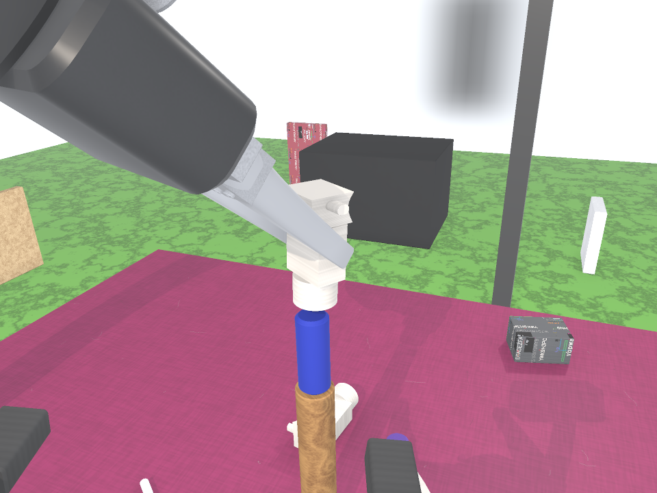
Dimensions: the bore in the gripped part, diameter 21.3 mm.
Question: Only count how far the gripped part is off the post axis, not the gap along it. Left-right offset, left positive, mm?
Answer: -2.1 mm

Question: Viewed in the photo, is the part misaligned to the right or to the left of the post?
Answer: Right

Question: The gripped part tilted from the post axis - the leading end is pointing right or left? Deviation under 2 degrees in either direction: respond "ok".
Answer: Left
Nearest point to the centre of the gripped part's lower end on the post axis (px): (311, 303)
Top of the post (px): (311, 314)
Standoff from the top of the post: 6.9 mm
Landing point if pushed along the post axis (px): (315, 310)

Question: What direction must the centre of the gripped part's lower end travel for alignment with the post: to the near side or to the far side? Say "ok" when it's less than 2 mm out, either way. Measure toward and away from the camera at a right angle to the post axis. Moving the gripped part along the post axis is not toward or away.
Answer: Near side
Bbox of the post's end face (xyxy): [298, 307, 325, 321]
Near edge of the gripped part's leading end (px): (315, 311)
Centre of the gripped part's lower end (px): (315, 300)
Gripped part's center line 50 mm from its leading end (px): (316, 217)

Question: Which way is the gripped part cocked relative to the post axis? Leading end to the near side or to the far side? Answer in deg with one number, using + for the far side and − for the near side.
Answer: -1

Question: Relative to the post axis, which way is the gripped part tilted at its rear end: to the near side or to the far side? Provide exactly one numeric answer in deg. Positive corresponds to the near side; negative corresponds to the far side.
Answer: -1
